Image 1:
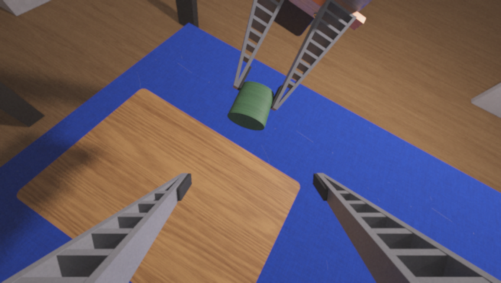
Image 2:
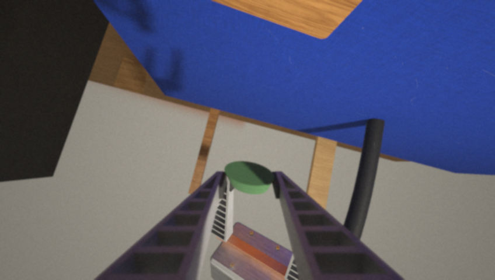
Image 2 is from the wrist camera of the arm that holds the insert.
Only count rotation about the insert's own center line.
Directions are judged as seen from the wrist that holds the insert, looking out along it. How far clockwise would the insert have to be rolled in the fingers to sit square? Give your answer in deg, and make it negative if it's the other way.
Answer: -12
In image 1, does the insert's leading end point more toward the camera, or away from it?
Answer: toward
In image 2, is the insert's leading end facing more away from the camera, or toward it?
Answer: away
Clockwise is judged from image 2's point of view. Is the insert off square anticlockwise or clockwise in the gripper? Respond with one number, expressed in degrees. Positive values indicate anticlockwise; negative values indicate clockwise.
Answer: -12
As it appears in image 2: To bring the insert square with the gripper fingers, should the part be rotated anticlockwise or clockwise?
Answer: anticlockwise
